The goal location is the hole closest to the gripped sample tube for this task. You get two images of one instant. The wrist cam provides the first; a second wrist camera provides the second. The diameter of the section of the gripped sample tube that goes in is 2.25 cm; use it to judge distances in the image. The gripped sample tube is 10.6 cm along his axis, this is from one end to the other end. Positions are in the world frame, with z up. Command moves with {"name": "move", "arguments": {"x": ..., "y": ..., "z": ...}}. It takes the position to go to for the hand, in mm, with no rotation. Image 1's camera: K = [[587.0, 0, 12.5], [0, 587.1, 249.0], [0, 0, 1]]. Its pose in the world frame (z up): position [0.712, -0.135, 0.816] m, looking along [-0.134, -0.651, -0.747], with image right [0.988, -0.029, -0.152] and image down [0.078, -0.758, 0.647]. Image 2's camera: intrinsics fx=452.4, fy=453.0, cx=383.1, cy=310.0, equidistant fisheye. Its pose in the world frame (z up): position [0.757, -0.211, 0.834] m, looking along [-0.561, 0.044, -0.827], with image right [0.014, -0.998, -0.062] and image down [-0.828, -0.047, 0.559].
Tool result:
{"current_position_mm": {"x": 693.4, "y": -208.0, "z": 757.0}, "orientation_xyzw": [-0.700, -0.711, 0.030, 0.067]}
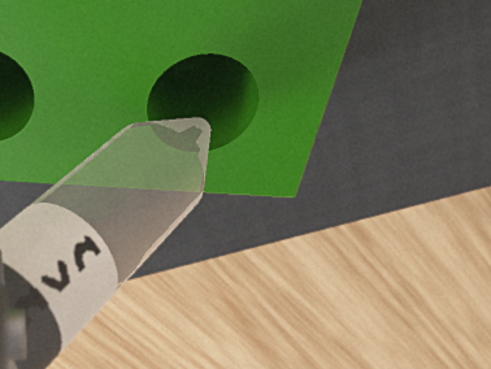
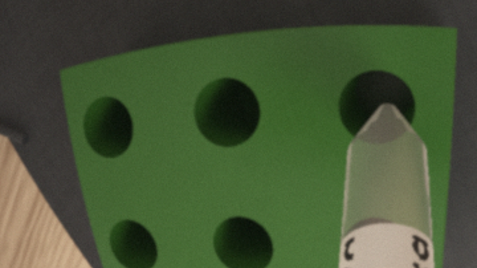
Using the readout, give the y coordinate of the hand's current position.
-208.0
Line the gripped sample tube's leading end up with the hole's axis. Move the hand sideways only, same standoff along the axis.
{"name": "move", "arguments": {"x": 693.6, "y": -204.3, "z": 757.0}}
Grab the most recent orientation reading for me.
[-0.700, -0.711, 0.030, 0.067]
